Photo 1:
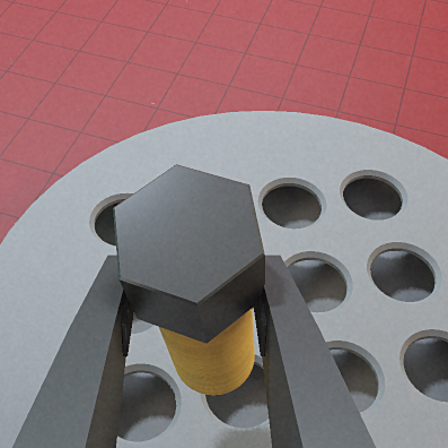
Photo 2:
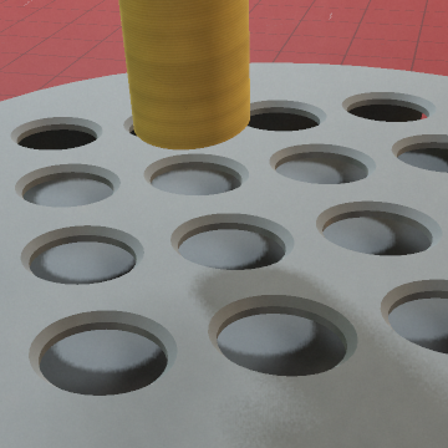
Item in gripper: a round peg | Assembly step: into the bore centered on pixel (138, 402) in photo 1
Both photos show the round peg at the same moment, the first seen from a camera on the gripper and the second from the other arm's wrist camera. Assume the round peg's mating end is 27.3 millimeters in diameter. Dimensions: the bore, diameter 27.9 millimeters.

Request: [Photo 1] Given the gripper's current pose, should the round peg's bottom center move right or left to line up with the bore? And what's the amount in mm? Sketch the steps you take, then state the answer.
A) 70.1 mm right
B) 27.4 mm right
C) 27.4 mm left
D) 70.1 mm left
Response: Bottom at (213, 354), bore at (138, 402)
Gap along the axis ≈ 32.8 mm
Pushed straight in, it lands at (211, 394)
Its miss has a component of 73.1 px right
Scale that way ≈ 2.67 px/mm
Offset = 73.1 / 2.67 = 27.4 mm
=> C
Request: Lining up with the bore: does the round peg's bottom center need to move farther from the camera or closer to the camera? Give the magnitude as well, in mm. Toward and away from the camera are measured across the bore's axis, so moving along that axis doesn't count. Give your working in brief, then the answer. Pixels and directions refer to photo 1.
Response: Photo 1: bottom at (213, 354), bore at (138, 402)
Photo 2: bottom at (191, 119), bore at (82, 253)
Let g be the gap along the axis, d the offset away from photo 1's camera, and s the offset to the right in photo 1
s ≈ 27.4 mm
In photo 1 it looks 10.5 mm out along the axis: 0.39 g + 0.91 d - 0.13 s = 10.5
In photo 2 it looks 29.7 mm out along the axis: 0.88 g + 0.47 d + 0.01 s = 29.7
Solving: g = 32.7 mm, d = 1.5 mm
=> 1.5 mm closer
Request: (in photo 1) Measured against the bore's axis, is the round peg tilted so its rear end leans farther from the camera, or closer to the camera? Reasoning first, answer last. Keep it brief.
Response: If it were straight, the round peg would be seen about 27° from end-on
It's seen about 19° from end-on
Its rear end leans 27 - 19 = 8° closer to the camera, so its bottom points farther from the camera
=> closer
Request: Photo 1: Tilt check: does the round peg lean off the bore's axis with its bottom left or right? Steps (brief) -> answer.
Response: Bottom at (213, 354)
50 mm back along its center line: (200, 293)
If it were straight, that would be at (218, 270)
The difference has a component of 20.1 px left
At about 3.68 px/mm, that's 20.1 / 3.68 = 5.5 mm
Its rear end leans asin(5.5 / 50) = 6° that way, so its bottom points right
=> right
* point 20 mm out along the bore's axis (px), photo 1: (135, 379)
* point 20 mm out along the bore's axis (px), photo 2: (78, 179)
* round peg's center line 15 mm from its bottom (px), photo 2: (187, 58)
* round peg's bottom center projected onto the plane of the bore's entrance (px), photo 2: (187, 244)
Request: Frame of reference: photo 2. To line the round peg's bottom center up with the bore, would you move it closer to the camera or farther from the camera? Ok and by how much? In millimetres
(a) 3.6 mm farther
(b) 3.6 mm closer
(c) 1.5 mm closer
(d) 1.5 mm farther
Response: b
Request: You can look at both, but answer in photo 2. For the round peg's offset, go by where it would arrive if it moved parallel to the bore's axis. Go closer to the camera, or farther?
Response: Closer.
